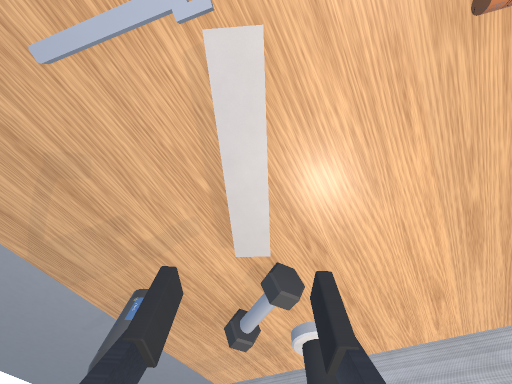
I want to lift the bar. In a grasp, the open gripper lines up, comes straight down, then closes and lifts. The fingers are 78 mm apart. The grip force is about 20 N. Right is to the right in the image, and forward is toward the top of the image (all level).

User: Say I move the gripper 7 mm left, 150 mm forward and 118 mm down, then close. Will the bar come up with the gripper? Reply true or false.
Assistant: false

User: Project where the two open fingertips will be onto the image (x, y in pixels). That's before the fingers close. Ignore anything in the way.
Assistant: (191, 11) and (296, 11)
